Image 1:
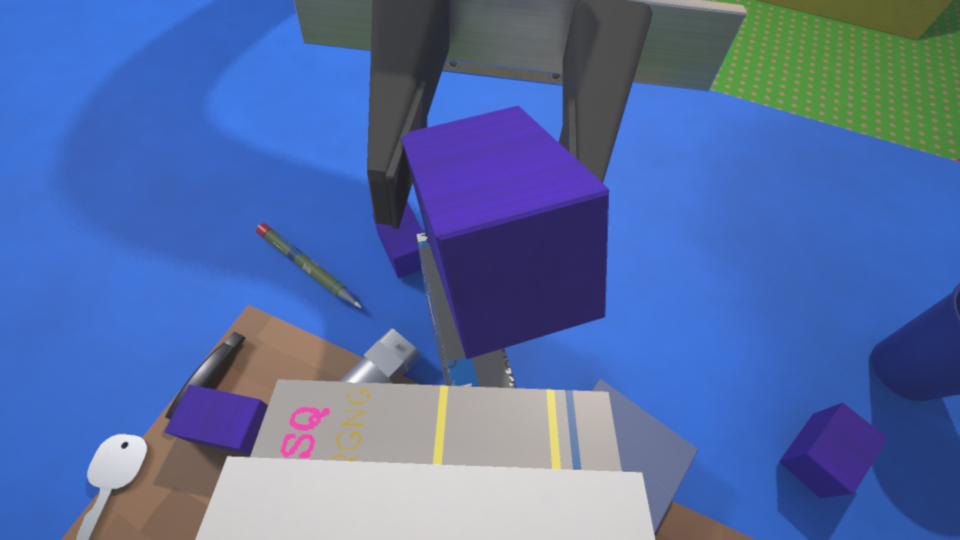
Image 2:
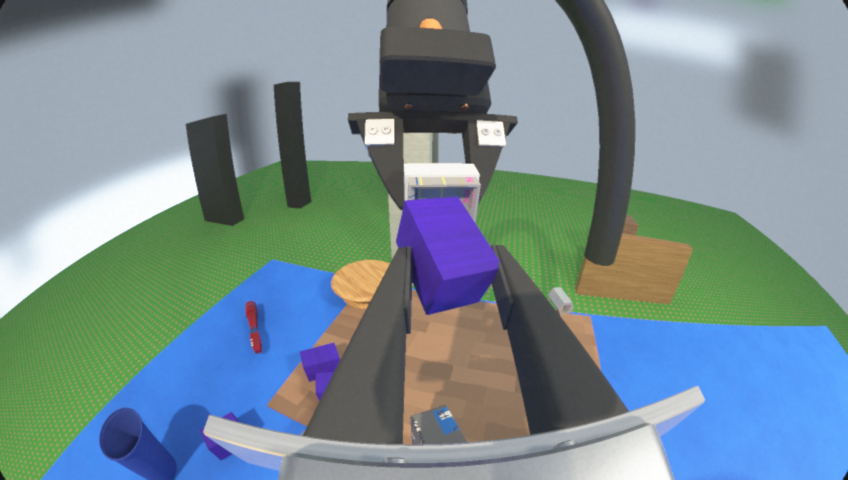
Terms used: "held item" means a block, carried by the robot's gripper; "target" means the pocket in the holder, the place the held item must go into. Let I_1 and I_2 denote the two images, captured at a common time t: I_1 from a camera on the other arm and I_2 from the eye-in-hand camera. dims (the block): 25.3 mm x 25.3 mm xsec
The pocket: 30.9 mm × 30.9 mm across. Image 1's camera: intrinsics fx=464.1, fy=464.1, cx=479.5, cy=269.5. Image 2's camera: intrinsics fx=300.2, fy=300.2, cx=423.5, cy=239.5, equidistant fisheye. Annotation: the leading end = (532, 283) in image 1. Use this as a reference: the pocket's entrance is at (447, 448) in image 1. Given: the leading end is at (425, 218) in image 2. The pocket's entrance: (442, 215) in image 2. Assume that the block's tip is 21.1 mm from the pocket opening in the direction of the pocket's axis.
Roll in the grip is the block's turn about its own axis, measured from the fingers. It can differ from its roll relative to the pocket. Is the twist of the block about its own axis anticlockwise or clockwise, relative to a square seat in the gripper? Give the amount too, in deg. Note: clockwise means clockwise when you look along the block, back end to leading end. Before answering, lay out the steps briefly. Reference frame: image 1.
Across its leading end, its midline runs from (456, 305) to (605, 262)
Square in the fingers, that would run from (455, 290) to (603, 277)
So it's rolled about 14° clockwise
Answer: clockwise, 14°
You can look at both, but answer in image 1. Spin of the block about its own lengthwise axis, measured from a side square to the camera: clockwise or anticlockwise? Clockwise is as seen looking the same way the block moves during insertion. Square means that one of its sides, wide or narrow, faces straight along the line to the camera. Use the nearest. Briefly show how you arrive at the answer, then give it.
Across its leading end, its midline runs from (456, 305) to (605, 262)
Square to the camera, that would run from (464, 322) to (602, 244)
So it's rolled about 18° anticlockwise
Answer: anticlockwise
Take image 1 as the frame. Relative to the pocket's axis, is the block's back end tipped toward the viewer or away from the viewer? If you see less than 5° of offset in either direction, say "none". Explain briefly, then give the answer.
Leading end at (532, 283)
30 mm back along its center line: (482, 196)
If it were straight, that would be at (525, 167)
The difference has a component of 23.8 px away from the viewer
At about 4.04 px/mm, that's 23.8 / 4.04 = 5.9 mm
Its back end leans asin(5.9 / 30) = 11° that way, so its leading end points toward the viewer
Answer: away
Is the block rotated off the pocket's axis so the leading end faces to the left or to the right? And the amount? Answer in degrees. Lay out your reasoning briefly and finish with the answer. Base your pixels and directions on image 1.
Leading end at (532, 283)
30 mm back along its center line: (482, 196)
If it were straight, that would be at (525, 167)
The difference has a component of 42.9 px to the left
At about 5.0 px/mm, that's 42.9 / 5.0 = 8.6 mm
Its back end leans asin(8.6 / 30) = 17° that way, so its leading end points to the right
Answer: right, 17°
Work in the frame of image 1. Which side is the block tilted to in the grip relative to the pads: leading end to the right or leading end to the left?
right
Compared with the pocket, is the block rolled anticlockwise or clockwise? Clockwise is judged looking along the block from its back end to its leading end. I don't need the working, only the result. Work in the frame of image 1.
clockwise
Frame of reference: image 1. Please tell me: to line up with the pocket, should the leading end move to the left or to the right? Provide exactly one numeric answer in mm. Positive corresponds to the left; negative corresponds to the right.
12.2
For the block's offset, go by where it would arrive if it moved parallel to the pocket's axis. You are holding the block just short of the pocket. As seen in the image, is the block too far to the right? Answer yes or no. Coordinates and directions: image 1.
Yes
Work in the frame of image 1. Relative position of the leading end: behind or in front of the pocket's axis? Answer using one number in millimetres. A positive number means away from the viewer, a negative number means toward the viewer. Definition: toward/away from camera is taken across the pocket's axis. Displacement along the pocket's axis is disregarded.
-11.7
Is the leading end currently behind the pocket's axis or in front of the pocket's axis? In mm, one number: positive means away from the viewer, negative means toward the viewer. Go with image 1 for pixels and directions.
-11.7
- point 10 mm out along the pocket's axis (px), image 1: (452, 384)
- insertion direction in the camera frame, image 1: [-0.03, 0.75, -0.67]
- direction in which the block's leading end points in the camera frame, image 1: [0.26, 0.57, -0.78]
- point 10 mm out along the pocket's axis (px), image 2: (445, 226)
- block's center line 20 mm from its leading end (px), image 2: (442, 251)
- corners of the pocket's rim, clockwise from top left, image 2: (414, 190), (474, 190), (467, 237), (414, 239)
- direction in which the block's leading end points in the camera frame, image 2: [-0.35, -0.73, 0.59]
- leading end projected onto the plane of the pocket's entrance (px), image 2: (421, 196)
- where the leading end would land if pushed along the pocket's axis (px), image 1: (540, 414)
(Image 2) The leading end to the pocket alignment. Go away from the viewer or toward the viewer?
away
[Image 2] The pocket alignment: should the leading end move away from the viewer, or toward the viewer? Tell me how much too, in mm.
away, 14.4 mm
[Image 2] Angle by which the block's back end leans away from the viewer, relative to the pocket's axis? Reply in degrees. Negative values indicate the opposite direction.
16
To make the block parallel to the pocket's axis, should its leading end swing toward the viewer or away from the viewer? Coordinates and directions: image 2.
away
